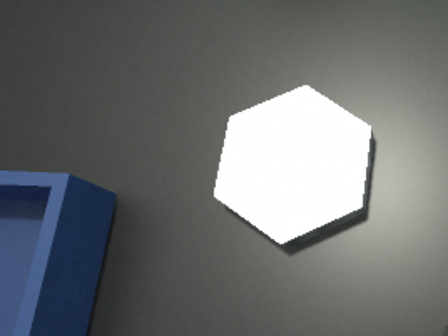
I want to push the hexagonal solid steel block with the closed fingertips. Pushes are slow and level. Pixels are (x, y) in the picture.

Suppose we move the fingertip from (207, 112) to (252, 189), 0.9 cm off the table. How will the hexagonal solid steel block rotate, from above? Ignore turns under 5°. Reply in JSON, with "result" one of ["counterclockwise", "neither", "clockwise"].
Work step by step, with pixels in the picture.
In the picture, it goes mostly down.
The center of mass is at (297, 165).
The push's line passes left of the center of mass.
Pushing down, left of the center of mass, turns it counterclockwise.
Answer: {"result": "counterclockwise"}
